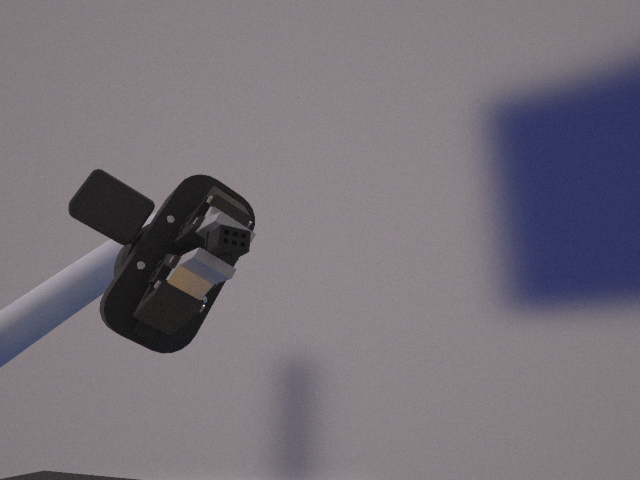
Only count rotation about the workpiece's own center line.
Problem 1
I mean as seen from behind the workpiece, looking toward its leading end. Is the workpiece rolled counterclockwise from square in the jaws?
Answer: no
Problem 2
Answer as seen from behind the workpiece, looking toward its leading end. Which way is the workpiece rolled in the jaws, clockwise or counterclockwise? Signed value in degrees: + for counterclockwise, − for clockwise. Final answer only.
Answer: -21
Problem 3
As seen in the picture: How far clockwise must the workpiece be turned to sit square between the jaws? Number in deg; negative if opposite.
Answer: 21
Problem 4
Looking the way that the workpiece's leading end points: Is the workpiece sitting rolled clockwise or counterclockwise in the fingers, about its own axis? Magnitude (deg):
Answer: clockwise, 21°
